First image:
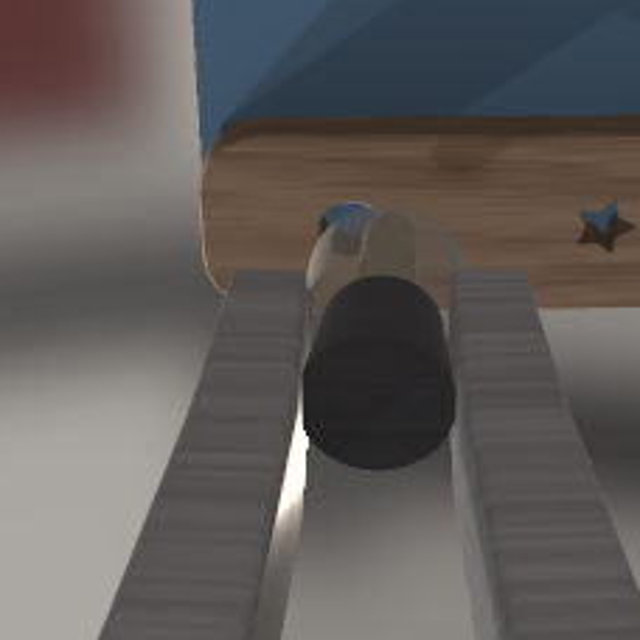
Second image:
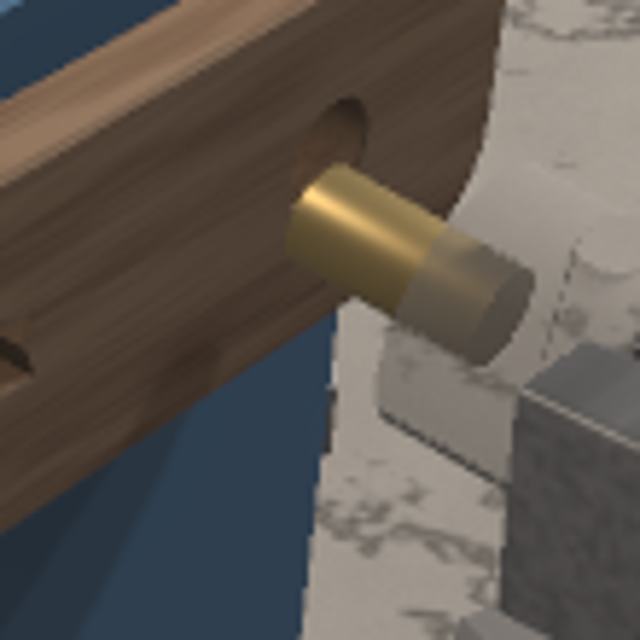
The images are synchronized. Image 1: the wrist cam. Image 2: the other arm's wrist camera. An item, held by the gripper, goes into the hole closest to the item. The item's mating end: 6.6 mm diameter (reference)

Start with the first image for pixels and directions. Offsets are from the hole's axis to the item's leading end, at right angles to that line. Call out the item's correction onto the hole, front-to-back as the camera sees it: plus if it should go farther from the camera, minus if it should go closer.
+0.6 mm

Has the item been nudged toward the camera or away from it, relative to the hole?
Toward it

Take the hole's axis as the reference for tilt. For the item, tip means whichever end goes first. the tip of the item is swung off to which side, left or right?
right

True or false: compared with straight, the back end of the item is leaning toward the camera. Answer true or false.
true

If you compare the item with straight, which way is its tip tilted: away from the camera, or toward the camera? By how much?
Away from the camera, 7 degrees

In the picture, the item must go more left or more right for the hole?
More left

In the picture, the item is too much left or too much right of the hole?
Too much right
